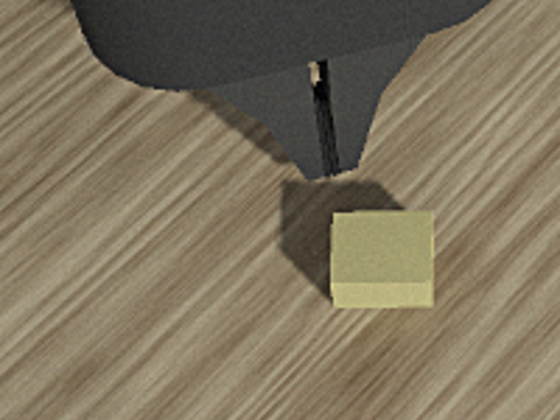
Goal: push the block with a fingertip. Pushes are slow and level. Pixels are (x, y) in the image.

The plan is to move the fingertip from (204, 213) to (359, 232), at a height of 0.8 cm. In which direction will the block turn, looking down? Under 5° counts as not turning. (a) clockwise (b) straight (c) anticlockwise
a
